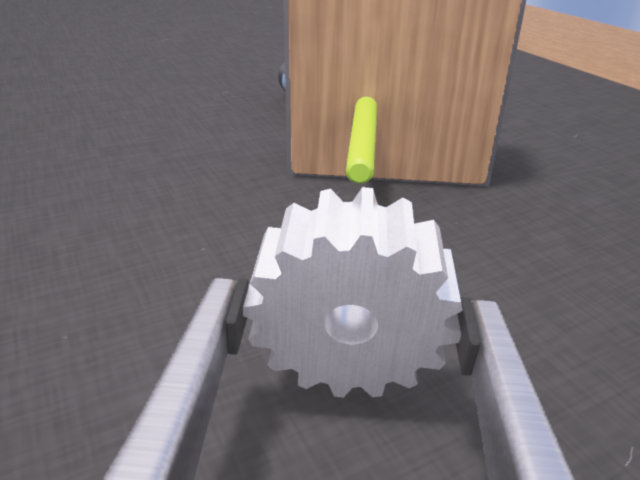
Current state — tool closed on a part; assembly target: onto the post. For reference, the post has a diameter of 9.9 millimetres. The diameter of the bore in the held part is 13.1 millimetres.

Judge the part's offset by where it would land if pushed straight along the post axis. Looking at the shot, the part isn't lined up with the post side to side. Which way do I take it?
Left
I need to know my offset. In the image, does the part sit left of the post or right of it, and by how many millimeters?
Right of it, 1.2 mm
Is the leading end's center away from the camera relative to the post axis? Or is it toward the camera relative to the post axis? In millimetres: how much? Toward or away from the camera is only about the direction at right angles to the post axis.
Away, 2.9 mm
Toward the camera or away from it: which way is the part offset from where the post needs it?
Away
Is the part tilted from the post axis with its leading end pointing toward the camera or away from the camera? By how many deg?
Toward, 1°
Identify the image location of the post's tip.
(359,172)
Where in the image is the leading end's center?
(353,272)
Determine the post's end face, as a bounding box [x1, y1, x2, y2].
[349, 163, 369, 181]
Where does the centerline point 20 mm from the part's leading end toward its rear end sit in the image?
(351,322)
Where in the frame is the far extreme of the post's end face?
(358,181)
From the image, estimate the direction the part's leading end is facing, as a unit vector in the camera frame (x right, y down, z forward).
[0.08, -0.56, 0.82]
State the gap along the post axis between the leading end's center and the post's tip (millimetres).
55.8 mm
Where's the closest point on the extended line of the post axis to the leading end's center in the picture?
(350,263)
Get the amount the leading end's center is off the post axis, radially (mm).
3.1 mm
